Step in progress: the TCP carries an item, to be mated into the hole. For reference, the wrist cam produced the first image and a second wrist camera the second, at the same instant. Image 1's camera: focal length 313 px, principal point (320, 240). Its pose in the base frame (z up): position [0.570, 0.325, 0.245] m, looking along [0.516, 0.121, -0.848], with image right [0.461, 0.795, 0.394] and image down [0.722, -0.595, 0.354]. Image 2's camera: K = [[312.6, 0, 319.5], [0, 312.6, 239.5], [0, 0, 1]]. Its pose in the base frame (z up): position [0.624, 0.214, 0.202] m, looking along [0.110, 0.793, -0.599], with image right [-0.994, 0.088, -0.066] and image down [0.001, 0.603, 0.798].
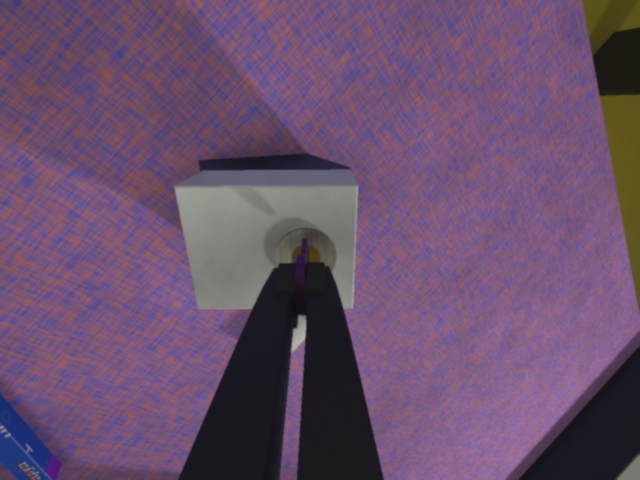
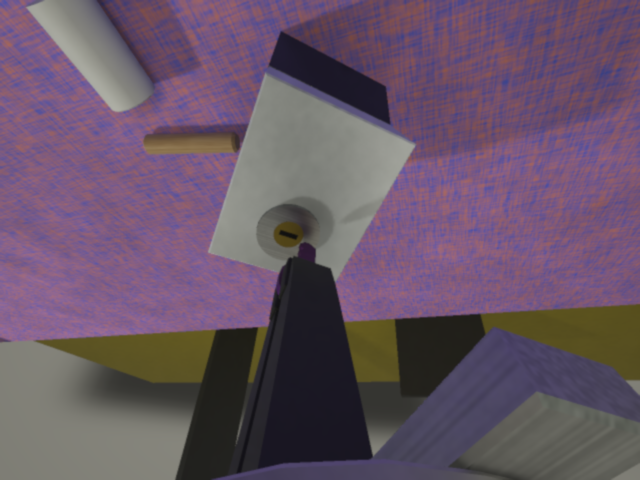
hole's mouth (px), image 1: (306, 257)
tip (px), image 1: (305, 243)
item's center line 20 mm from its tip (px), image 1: (303, 266)
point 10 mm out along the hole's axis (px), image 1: (305, 266)
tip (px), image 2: (306, 244)
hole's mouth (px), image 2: (288, 234)
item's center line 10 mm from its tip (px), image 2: (305, 255)
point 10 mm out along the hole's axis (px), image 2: (288, 245)
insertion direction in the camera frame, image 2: [-0.11, -0.52, 0.85]
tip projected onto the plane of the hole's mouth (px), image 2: (306, 240)
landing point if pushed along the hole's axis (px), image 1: (306, 240)
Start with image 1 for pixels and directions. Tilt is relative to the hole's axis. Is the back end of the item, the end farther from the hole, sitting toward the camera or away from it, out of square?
Away from it
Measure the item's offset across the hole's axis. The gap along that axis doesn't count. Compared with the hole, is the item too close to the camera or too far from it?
Too close
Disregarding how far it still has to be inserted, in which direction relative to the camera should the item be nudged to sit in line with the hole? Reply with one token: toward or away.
away
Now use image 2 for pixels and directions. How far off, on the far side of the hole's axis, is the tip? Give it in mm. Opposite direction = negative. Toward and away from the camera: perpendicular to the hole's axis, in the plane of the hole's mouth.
4
